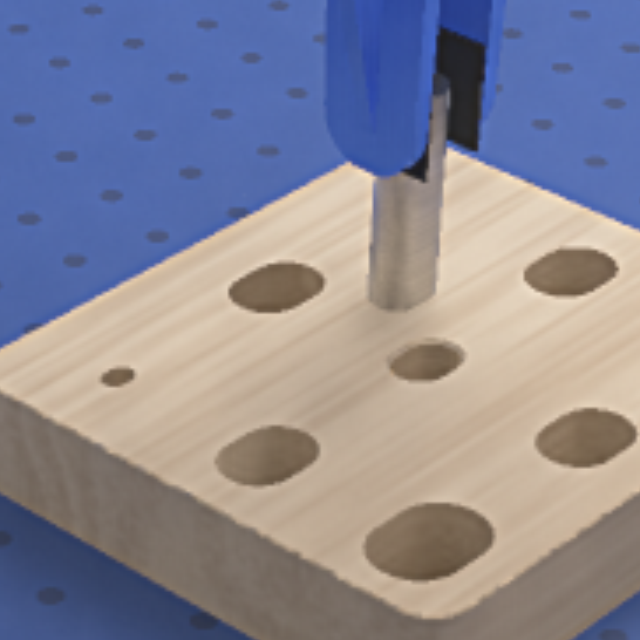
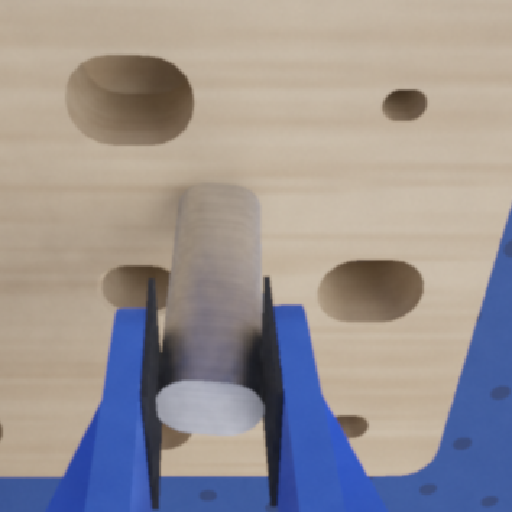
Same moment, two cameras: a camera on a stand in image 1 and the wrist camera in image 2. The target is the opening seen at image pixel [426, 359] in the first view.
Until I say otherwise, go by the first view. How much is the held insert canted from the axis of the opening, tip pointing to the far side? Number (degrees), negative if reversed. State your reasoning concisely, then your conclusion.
If it were straight, the held insert would be seen about 59° from end-on
It's seen about 54° from end-on
Its rear end leans 59 - 54 = 5° to the near side, so its tip points to the far side
Answer: 5

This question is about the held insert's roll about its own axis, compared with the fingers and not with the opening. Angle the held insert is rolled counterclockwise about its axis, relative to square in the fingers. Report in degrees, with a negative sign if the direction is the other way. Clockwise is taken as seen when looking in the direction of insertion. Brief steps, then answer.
Across its tip, its midline runs from (382, 279) to (421, 303)
Square in the fingers, that would run from (380, 280) to (423, 302)
So it's rolled about 6° clockwise
Answer: -6

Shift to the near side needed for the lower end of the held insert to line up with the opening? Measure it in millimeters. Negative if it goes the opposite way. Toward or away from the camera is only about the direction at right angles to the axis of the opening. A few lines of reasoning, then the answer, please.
The first view: tip at (401, 291), opening at (426, 359)
The second view: tip at (219, 209), opening at (139, 291)
Let g be the gap along the axis, d the offset away from the first view's camera, and s the offset to the right in the first view
s ≈ -4.8 mm
In the first view it looks 12.1 mm out along the axis: 0.84 g + 0.54 d = 12.1
In the second view it looks -14.6 mm out along the axis: 0.59 g - 0.57 d + 0.57 s = -14.6
Solving: g = 0.6 mm, d = 21.5 mm
Answer: 21.5

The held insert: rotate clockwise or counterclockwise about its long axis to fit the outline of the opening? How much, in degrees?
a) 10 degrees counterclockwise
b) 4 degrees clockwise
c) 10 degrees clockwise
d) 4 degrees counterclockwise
d
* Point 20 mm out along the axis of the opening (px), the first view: (430, 261)
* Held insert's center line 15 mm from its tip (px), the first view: (406, 223)
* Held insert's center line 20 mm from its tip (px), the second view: (215, 286)
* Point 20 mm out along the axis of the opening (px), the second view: (133, 365)
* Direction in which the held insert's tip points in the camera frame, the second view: [0.03, -0.69, 0.72]
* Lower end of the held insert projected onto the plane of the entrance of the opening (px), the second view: (219, 207)
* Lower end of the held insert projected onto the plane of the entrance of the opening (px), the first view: (401, 294)
